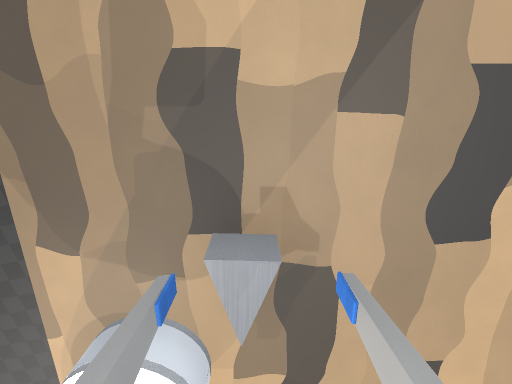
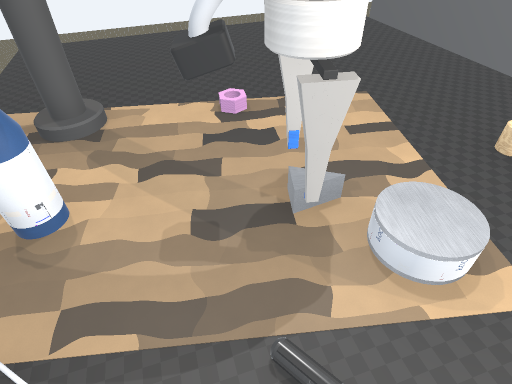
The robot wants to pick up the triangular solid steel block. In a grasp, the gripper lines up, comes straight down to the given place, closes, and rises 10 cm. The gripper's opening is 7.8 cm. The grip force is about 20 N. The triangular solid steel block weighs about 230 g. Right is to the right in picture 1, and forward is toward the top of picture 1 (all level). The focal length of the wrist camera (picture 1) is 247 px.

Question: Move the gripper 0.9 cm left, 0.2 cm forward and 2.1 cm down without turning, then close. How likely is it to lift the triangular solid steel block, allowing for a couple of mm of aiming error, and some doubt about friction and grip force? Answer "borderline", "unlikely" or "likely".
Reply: likely

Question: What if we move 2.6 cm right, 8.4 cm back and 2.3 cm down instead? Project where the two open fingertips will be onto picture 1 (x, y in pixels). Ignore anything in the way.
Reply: (237, 368) and (353, 367)

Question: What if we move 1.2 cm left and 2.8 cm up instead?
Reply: (119, 330) and (327, 327)

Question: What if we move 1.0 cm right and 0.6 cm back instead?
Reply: (196, 292) and (354, 291)

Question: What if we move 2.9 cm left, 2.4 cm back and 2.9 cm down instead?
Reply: (147, 286) and (271, 285)

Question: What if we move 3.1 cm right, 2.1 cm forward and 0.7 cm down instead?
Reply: (240, 236) and (398, 235)
